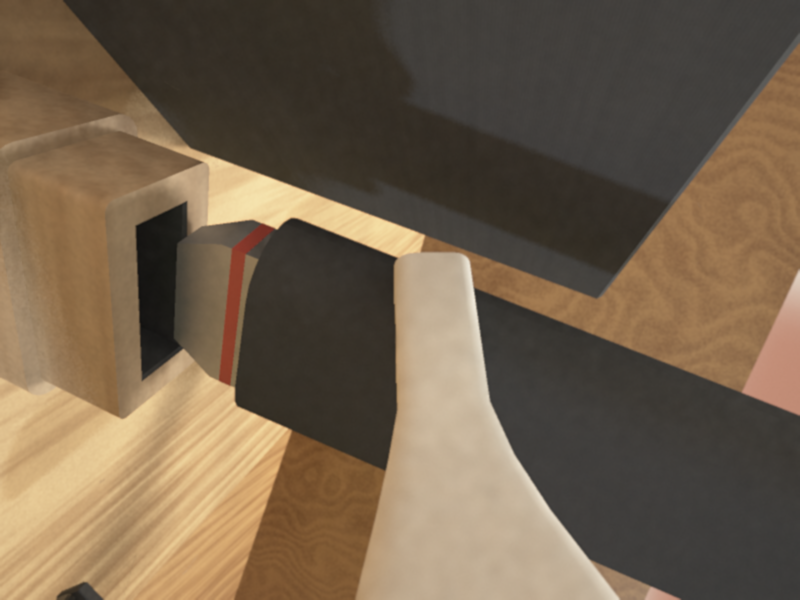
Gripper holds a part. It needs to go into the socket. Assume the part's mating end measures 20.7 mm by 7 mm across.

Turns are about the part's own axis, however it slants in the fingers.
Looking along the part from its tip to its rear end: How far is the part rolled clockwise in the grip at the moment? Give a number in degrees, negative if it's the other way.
-15
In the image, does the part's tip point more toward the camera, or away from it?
away
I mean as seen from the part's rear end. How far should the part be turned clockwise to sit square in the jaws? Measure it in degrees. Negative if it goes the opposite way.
-15
